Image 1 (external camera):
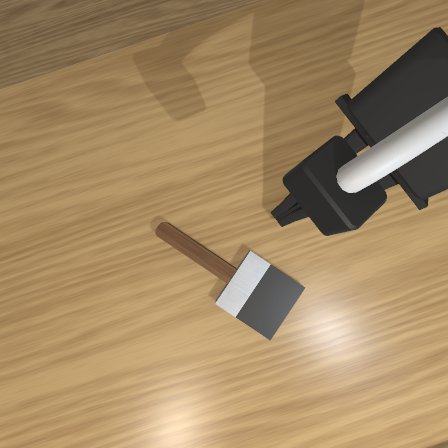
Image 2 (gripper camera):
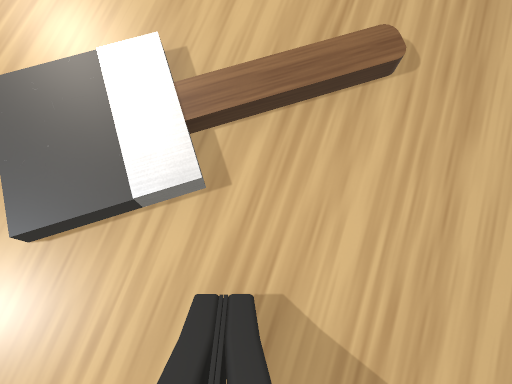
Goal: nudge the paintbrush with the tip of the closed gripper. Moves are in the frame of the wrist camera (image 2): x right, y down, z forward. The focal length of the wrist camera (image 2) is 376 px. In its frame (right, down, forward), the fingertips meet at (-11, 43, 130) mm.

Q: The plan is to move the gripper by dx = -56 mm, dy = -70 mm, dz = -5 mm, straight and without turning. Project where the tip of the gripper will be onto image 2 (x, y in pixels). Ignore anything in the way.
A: (56, 112)

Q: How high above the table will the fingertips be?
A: 31 mm

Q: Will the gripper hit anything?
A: No.

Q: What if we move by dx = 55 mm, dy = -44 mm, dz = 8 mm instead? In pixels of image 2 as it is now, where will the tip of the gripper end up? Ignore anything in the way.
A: (376, 188)

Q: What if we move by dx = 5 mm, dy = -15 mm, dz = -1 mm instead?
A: (237, 273)

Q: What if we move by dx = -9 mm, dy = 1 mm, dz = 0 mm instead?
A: (198, 319)

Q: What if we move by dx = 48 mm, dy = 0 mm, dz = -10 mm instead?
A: (372, 326)

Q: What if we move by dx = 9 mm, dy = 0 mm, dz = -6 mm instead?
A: (250, 321)
